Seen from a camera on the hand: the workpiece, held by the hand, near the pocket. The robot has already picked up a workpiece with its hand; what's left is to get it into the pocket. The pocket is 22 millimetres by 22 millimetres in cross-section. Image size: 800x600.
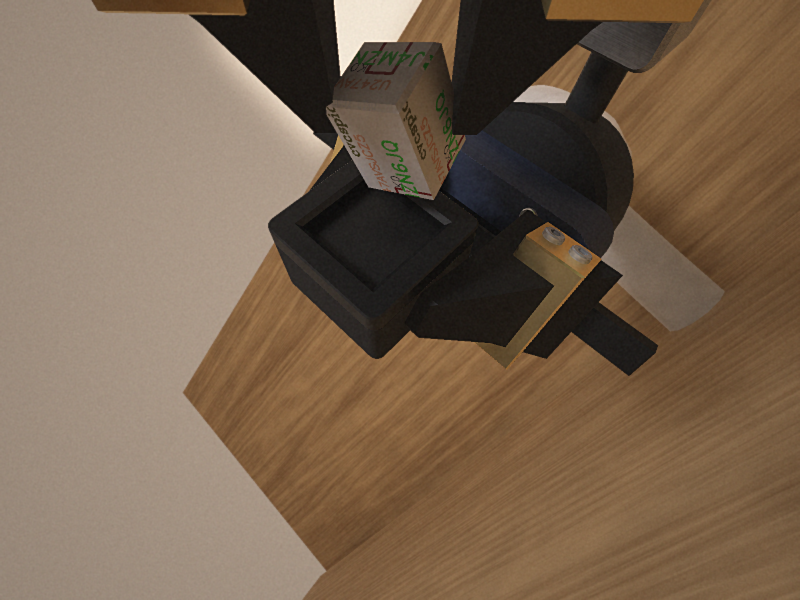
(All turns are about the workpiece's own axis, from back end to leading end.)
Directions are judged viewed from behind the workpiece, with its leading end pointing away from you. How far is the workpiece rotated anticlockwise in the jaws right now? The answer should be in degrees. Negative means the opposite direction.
-27.6
